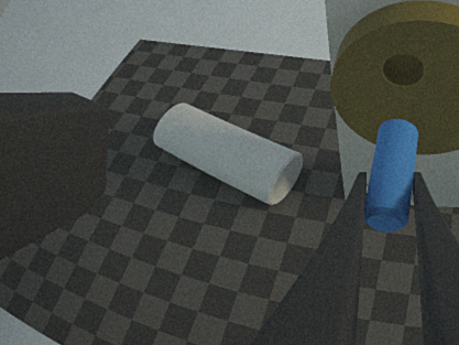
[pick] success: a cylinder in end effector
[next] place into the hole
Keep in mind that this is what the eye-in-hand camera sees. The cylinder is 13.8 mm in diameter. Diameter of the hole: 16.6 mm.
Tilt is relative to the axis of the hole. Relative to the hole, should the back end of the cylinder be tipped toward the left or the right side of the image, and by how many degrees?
Toward the right side, 2.9 degrees

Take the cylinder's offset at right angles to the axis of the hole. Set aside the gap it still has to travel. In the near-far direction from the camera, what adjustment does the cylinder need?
Move it farther from the camera.
